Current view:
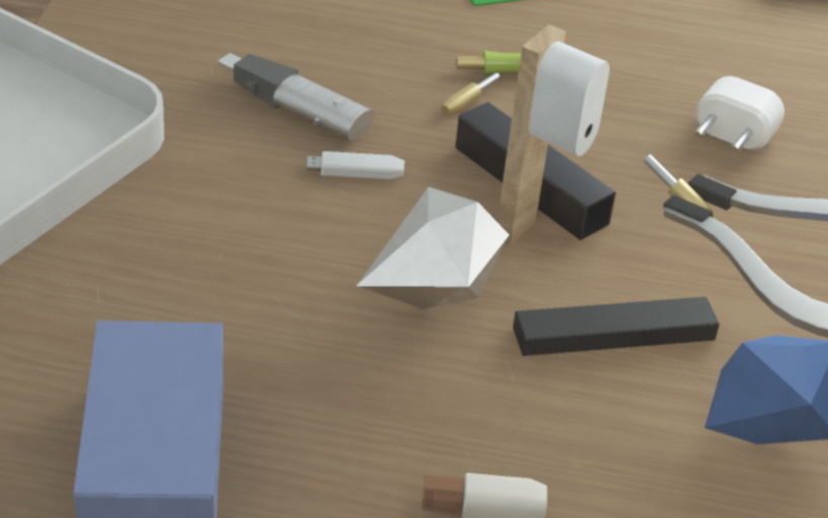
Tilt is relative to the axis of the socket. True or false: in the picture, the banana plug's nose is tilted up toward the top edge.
True

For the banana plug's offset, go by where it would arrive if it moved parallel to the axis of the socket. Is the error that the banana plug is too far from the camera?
Yes

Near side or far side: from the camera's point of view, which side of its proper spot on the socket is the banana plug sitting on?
Far side

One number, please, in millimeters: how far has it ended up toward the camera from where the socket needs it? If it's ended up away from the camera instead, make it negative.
-16.1 mm
